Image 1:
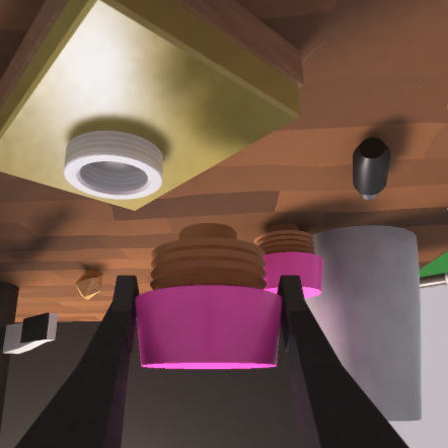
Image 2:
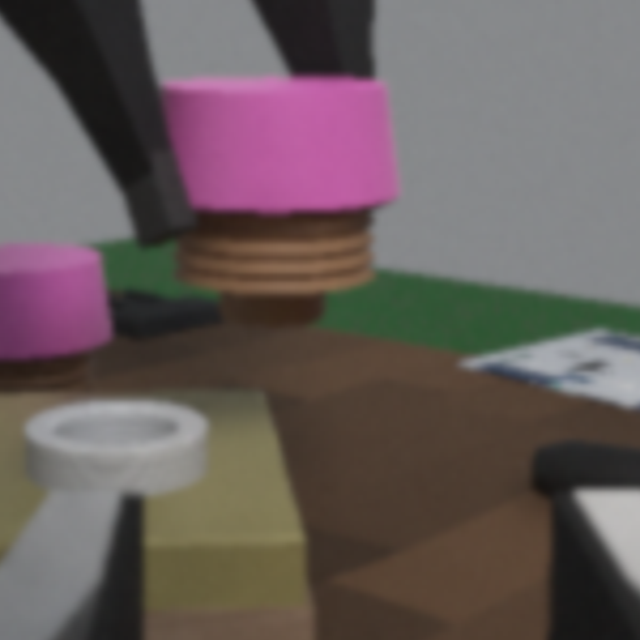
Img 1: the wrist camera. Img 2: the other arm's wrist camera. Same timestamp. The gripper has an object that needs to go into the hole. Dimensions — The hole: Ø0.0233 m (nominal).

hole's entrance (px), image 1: [114, 179]
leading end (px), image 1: [207, 232]
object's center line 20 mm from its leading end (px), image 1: [208, 289]
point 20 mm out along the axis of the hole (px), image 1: [110, 234]
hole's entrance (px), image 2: [116, 423]
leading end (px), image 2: [273, 316]
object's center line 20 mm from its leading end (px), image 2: [273, 214]
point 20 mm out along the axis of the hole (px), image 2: [115, 317]
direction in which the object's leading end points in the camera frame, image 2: [0.00, 0.99, 0.15]
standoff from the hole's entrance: 17 mm
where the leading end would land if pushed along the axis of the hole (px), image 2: [273, 400]
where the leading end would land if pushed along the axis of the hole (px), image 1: [207, 189]
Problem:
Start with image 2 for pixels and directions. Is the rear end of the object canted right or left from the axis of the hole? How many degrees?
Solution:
0°
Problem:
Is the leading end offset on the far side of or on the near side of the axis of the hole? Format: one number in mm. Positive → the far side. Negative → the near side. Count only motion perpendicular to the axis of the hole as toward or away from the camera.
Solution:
15
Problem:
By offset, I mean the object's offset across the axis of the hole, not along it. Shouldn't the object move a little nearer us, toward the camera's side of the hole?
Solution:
Yes
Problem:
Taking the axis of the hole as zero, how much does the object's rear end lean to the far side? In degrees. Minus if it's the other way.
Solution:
0
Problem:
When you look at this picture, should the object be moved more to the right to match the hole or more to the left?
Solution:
left
